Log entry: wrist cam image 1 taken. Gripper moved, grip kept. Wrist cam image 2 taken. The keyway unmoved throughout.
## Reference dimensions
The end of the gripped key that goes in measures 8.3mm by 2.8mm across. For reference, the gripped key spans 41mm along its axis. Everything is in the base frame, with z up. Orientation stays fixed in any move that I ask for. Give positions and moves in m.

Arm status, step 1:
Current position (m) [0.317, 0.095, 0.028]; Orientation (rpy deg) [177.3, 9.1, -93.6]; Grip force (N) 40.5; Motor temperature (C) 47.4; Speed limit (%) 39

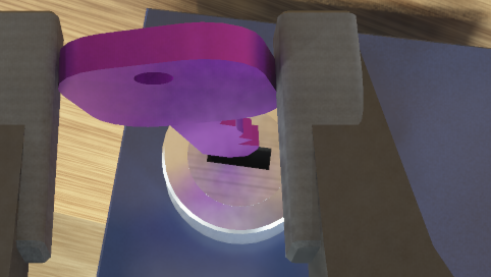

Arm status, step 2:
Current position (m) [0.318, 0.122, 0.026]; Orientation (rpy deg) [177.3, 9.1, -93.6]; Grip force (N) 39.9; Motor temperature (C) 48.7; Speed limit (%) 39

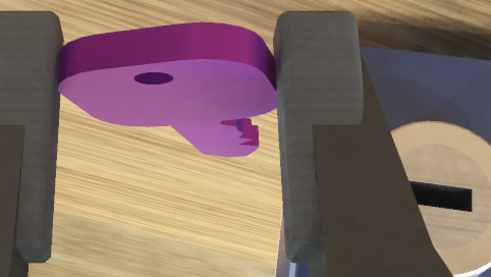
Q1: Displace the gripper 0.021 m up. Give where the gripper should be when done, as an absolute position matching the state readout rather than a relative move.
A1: [0.318, 0.122, 0.047]

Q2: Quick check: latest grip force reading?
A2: 39.9 N

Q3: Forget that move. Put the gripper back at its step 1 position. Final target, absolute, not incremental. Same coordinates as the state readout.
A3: [0.317, 0.095, 0.028]
